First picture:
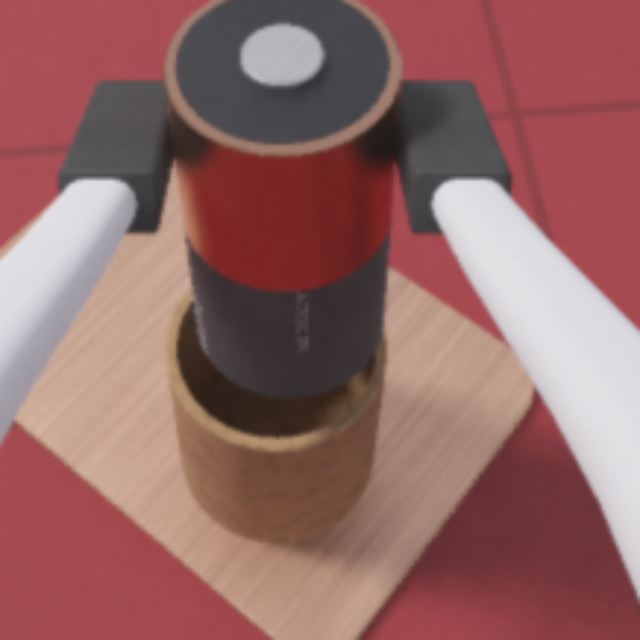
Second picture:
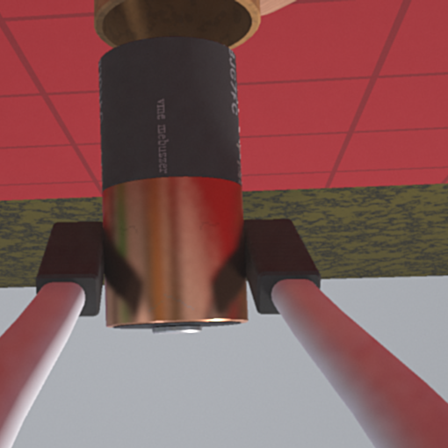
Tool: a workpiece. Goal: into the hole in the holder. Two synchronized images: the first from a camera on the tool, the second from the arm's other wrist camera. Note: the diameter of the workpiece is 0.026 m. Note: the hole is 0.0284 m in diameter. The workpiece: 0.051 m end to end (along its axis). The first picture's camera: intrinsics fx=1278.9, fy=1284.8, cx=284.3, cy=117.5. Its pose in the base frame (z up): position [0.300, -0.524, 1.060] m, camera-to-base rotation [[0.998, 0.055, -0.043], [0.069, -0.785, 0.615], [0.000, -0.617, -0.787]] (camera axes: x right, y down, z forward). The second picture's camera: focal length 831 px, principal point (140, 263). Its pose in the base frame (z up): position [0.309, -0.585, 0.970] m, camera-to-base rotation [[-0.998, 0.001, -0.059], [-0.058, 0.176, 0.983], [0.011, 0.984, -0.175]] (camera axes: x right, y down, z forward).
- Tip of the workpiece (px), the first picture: (290, 315)
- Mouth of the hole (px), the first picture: (276, 343)
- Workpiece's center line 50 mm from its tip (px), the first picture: (282, 61)
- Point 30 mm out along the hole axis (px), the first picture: (275, 226)
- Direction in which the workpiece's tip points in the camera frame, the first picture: [0.02, 0.66, 0.75]
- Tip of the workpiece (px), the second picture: (166, 61)
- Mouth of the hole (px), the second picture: (176, 26)
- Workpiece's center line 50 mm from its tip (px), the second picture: (176, 325)
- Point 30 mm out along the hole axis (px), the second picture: (179, 179)
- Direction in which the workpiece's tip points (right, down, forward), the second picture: [-0.03, -0.99, 0.11]
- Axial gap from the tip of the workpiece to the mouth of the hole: 6.5 mm
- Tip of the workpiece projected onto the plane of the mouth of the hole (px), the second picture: (166, 29)
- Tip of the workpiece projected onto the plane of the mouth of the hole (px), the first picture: (290, 337)
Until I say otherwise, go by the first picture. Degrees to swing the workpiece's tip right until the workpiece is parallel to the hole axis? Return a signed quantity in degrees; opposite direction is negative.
-1
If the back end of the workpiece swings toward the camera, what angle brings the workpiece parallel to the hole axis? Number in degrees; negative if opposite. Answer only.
4
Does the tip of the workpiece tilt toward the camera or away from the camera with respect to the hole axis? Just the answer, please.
Toward
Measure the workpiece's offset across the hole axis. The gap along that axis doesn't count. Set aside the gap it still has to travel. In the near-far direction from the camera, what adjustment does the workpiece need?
Move it nearer the camera.
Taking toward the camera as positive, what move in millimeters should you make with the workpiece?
0.9 mm
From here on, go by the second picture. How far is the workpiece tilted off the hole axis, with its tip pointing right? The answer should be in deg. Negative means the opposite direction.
-1
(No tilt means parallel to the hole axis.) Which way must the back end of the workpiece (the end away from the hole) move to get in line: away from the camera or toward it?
Toward it
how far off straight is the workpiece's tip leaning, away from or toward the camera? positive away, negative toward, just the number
-4°
